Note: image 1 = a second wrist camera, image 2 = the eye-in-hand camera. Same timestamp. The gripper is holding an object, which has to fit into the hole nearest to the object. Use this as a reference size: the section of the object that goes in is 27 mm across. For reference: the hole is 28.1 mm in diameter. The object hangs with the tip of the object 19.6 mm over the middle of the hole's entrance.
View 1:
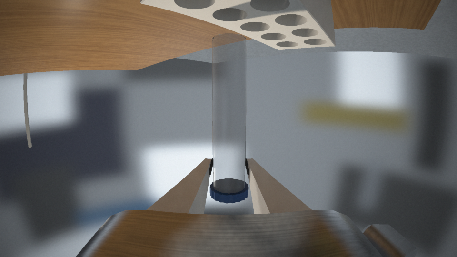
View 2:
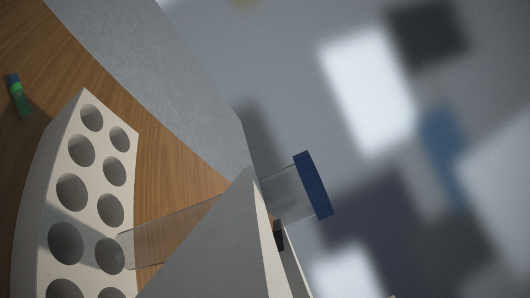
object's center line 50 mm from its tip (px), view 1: (229, 99)
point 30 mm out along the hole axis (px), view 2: (135, 249)
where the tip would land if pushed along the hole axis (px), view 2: (111, 255)
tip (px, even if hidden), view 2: (127, 251)
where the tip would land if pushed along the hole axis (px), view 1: (229, 15)
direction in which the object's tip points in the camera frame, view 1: [0.00, -0.99, -0.16]
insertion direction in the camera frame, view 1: [0.00, -0.99, -0.16]
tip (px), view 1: (229, 37)
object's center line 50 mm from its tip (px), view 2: (182, 235)
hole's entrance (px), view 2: (110, 256)
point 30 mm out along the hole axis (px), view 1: (229, 49)
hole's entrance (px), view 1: (229, 15)

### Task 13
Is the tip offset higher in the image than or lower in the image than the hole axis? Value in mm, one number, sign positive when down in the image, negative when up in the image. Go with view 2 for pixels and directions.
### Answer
0

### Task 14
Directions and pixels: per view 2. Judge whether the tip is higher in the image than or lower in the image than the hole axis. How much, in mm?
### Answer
0 mm
